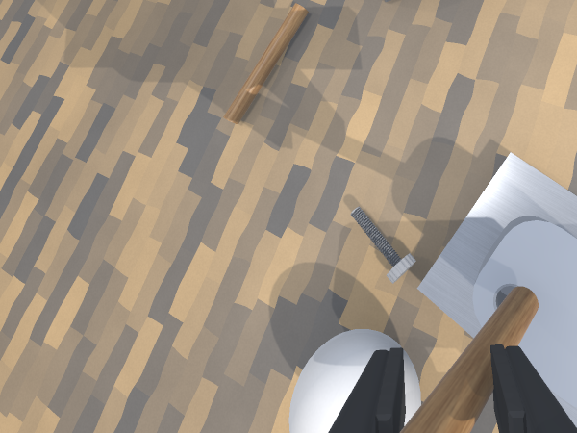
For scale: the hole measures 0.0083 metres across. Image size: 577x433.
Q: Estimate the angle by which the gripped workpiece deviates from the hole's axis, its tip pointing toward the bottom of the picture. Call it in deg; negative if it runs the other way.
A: -9
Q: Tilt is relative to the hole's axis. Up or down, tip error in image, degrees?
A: Up 9°
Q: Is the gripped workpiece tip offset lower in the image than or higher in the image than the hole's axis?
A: Higher
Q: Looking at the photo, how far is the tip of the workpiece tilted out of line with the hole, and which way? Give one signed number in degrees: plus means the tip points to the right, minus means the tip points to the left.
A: 18°
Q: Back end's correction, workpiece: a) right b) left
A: a
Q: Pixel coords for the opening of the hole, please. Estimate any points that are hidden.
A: (511, 303)
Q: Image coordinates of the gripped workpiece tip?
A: (523, 301)
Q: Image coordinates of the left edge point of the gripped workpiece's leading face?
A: (509, 298)
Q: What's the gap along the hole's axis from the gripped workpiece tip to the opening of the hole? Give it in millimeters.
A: Unclear from nearly end-on: probably 0 to 12 mm. A side view would help.
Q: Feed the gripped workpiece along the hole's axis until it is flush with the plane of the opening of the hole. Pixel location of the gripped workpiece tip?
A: (522, 297)
